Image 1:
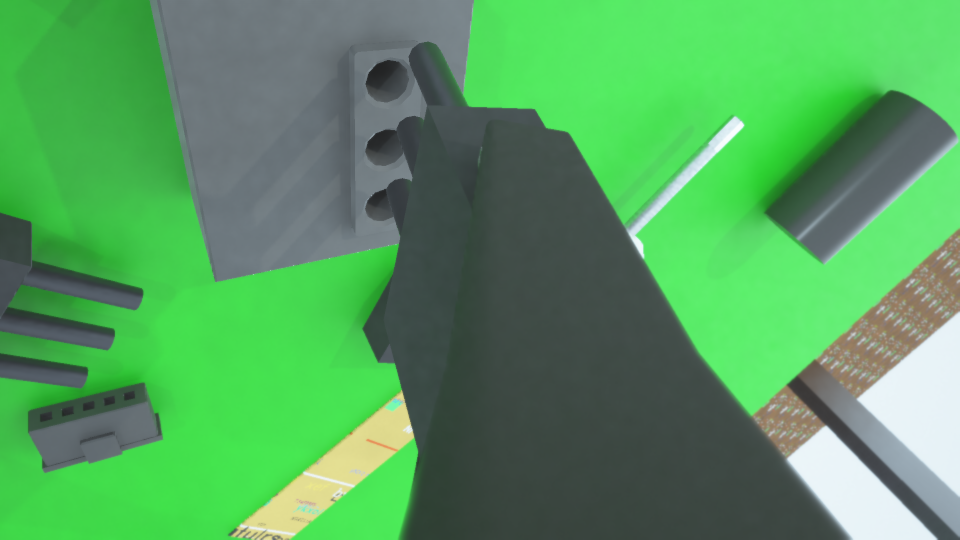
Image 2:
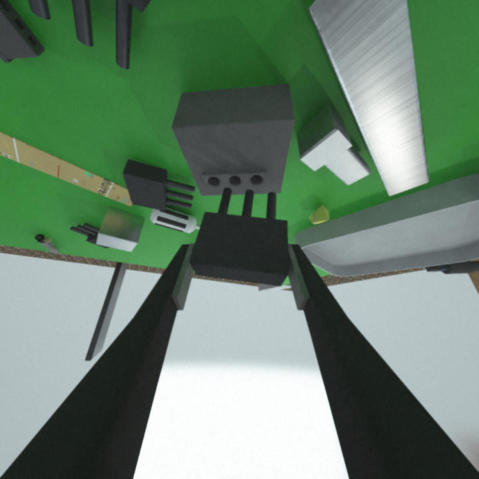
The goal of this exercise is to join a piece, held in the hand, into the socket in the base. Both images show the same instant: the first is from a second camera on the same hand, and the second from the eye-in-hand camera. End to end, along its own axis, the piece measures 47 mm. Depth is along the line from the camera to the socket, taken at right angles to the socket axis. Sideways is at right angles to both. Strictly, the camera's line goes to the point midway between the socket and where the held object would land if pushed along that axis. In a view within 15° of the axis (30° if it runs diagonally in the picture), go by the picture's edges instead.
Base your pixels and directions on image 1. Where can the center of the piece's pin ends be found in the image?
[411, 129]
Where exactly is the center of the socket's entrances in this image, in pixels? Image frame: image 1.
[387, 150]
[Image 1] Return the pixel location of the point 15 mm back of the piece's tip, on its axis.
[436, 193]
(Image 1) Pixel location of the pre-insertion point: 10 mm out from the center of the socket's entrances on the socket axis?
[409, 183]
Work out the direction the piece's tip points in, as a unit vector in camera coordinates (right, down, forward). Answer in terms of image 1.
[-0.30, -0.73, 0.62]
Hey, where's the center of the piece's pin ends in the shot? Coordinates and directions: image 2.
[249, 192]
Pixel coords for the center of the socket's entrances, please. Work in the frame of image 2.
[234, 181]
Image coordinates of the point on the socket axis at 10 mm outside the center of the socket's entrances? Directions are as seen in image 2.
[234, 195]
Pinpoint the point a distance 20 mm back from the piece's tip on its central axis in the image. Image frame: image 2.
[245, 221]
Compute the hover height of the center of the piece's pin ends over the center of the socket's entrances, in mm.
7.6
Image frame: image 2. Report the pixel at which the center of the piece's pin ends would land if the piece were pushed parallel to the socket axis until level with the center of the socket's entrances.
[249, 182]
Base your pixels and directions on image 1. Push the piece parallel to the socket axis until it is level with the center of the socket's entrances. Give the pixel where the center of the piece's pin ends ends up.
[394, 105]
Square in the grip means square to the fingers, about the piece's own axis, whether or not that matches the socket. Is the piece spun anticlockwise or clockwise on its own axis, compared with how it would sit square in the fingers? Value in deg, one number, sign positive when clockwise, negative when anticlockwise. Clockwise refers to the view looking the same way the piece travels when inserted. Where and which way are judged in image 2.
0
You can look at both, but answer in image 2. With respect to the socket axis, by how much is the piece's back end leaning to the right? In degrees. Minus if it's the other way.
-6
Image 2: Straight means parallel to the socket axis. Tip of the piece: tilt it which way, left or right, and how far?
6° to the left
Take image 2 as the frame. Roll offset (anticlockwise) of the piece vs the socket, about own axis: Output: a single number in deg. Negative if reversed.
-5
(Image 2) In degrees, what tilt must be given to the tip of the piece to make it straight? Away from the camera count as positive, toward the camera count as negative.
-8°
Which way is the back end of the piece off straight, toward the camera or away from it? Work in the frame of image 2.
Toward the camera, by 8°.
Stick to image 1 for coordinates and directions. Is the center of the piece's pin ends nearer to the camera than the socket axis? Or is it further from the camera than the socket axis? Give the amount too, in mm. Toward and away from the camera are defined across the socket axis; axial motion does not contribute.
6.5 mm nearer
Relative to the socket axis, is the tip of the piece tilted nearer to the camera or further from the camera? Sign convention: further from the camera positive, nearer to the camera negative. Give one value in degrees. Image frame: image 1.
0
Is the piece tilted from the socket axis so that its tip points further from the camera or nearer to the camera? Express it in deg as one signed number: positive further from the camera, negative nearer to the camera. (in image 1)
0
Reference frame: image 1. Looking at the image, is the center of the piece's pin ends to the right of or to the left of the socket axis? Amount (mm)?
5.2 mm right
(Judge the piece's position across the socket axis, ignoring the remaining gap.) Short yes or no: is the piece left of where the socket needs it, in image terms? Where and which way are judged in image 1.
No
